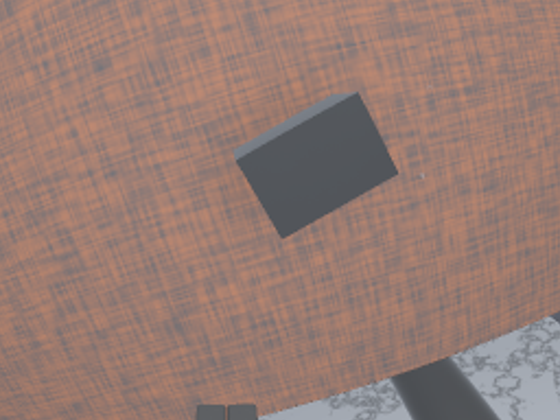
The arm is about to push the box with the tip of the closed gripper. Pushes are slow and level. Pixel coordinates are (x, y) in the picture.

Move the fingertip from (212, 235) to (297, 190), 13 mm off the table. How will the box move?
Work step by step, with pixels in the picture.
In the picture, it goes mostly right.
The center of mass is at (310, 160). Projected to the push's height, it's at (306, 157).
The push's line passes below the center of mass.
Pushing right, below the center of mass, turns it counterclockwise.
Answer: It slides, and turns counterclockwise by about 20° (seen from above).
